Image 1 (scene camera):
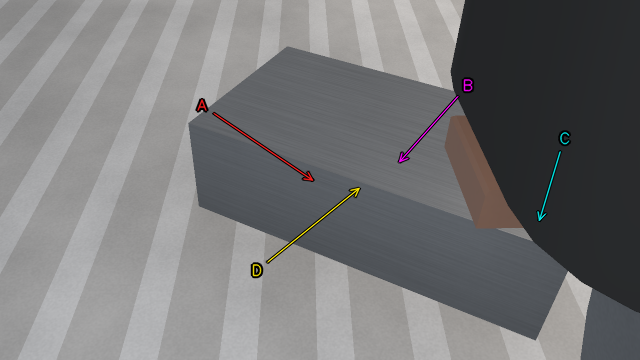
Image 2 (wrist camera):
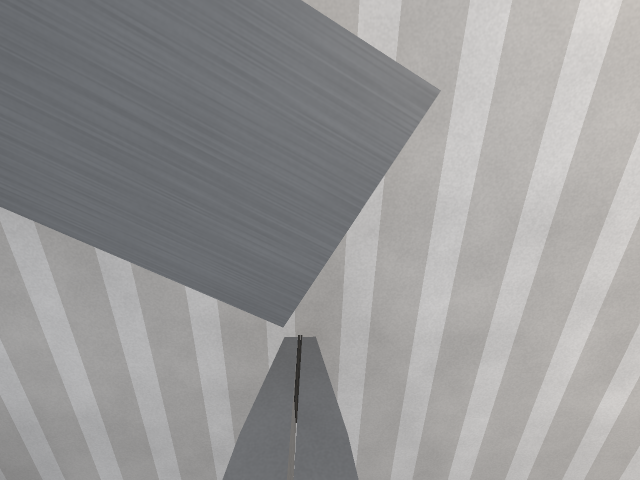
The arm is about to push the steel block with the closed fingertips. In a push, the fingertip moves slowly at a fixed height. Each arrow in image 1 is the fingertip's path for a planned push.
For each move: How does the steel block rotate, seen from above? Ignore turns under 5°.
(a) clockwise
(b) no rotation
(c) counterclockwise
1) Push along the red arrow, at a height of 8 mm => c
